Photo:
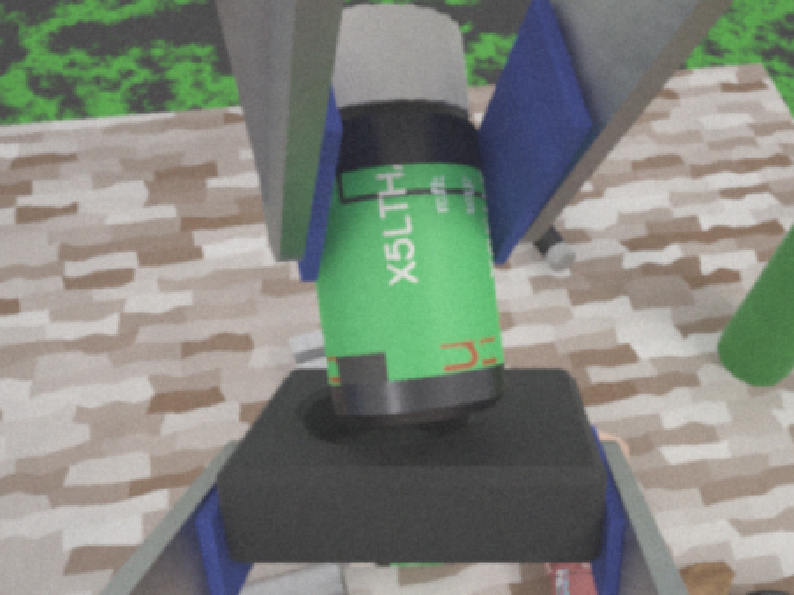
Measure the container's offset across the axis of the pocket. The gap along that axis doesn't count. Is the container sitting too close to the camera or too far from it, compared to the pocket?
Too close

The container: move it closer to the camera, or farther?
Farther

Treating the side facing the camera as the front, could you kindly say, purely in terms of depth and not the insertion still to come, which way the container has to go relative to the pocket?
Toward the back

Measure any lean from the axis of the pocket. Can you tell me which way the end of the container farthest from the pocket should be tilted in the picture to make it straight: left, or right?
Right

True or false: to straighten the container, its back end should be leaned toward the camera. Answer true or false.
true

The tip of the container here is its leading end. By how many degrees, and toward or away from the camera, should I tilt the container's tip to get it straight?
17 degrees, away from the camera.

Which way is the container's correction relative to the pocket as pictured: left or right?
Left

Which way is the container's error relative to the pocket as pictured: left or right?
Right

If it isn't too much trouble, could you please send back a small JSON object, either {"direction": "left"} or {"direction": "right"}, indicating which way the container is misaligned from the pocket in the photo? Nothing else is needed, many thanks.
{"direction": "right"}
